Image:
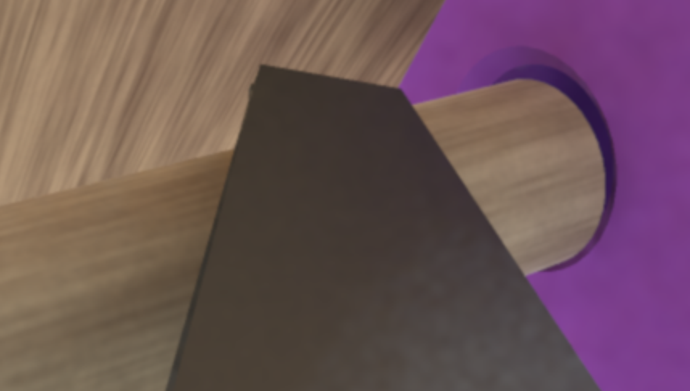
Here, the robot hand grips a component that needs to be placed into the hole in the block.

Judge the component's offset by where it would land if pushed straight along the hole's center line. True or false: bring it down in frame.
False
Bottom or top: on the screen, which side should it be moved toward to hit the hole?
top
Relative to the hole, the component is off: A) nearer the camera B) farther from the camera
A
